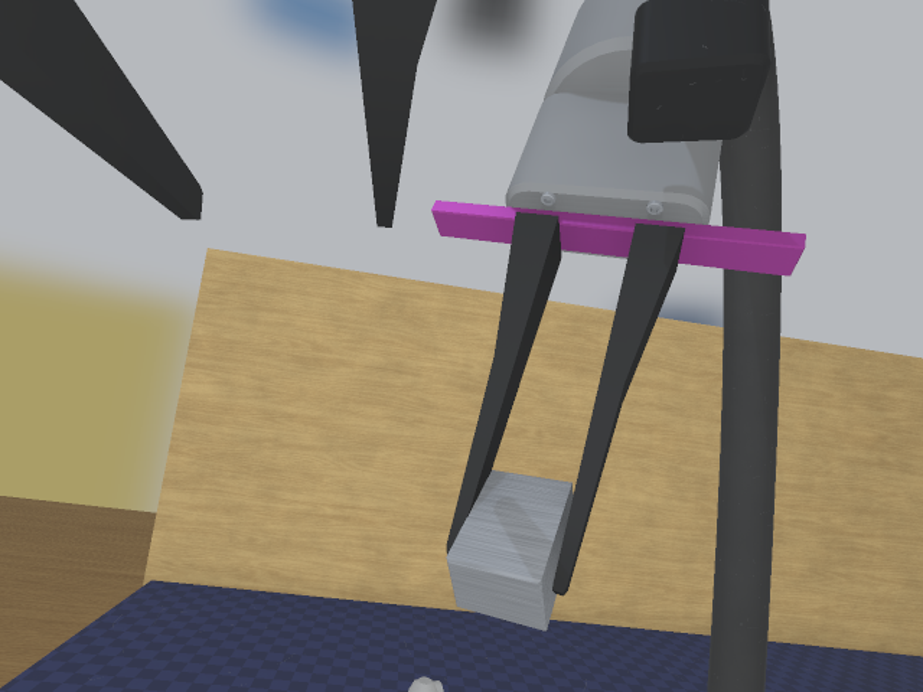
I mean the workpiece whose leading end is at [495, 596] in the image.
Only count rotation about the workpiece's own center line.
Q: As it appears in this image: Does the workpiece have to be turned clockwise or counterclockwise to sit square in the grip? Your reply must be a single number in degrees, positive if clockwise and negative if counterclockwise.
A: +8
